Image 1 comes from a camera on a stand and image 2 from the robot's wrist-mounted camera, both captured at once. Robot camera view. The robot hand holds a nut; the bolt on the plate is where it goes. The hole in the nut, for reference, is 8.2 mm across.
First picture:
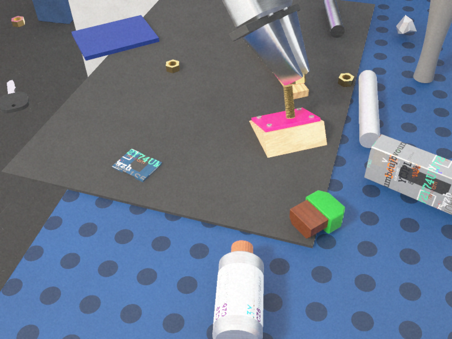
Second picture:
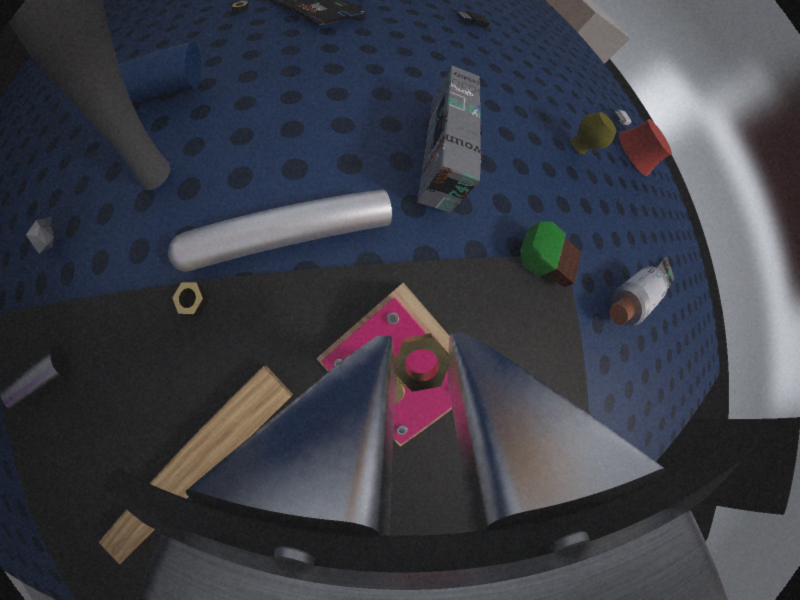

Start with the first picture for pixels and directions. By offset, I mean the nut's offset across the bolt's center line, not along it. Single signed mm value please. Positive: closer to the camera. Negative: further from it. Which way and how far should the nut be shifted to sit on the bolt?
-11.9
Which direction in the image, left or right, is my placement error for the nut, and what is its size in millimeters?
Right, 7.7 mm
